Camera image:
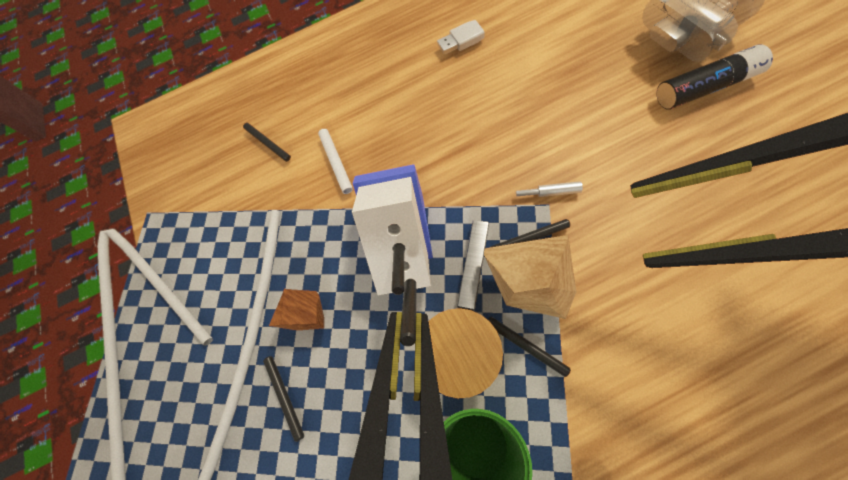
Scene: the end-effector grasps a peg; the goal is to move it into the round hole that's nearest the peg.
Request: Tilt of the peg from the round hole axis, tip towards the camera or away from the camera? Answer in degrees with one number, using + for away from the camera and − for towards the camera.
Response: 12
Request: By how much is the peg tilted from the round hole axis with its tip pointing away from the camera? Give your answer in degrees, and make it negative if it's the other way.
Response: 12
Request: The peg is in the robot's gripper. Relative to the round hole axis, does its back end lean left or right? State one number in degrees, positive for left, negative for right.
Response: 2
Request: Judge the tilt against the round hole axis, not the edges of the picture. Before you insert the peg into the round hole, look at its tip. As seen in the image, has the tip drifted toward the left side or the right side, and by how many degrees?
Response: The right side, 2 degrees
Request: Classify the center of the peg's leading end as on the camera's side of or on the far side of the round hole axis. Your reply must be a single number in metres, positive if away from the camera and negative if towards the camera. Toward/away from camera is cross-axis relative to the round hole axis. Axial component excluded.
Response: -0.0046
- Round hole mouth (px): (403, 266)
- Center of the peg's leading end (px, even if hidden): (410, 283)
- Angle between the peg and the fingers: 12°
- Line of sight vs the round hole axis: 33°
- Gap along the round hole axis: 0.0214 m
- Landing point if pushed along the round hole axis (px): (410, 259)
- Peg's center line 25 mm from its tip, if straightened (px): (411, 318)
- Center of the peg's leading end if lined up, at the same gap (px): (403, 291)
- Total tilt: 12°
